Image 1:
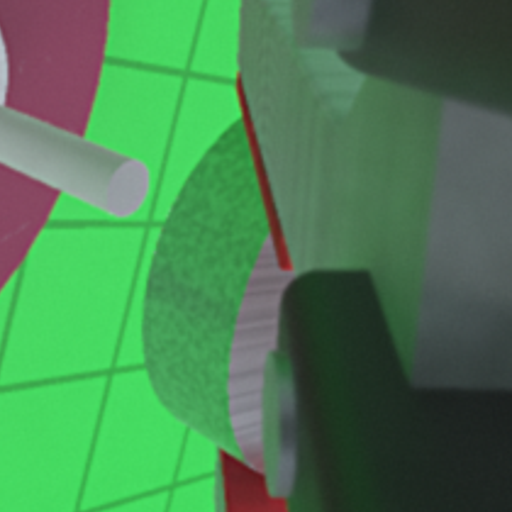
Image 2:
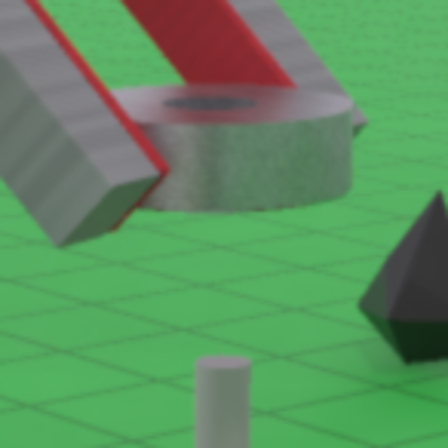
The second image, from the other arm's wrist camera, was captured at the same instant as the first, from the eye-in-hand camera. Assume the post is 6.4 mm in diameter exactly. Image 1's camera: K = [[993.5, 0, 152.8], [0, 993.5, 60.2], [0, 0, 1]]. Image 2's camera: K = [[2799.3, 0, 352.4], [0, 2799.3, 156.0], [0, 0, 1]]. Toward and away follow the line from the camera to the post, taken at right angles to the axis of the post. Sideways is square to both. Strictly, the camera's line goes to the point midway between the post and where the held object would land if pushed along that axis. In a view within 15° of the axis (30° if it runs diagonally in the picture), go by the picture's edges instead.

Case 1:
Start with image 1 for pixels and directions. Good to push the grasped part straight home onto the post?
Yes. It's lined up and straight, so guide it straight on.

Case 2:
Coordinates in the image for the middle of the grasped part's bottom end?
(264, 259)

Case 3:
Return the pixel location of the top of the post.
(128, 188)

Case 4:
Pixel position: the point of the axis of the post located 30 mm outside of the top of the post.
(366, 292)

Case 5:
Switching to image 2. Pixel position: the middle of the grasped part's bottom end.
(210, 187)

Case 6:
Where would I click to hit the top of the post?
(223, 361)

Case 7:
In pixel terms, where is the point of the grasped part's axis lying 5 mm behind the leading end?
(210, 144)

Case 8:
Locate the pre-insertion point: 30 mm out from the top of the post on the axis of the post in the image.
(225, 103)

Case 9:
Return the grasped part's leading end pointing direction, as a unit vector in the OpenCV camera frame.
[-0.01, 0.99, 0.16]

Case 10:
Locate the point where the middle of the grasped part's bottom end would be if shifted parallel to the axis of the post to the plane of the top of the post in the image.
(209, 359)

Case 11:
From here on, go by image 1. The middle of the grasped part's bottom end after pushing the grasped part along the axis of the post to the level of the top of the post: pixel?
(115, 193)

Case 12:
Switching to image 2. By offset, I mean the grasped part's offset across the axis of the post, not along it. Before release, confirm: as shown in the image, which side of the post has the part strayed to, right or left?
Left

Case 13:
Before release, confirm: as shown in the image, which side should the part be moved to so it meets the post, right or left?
Right

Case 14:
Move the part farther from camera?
No
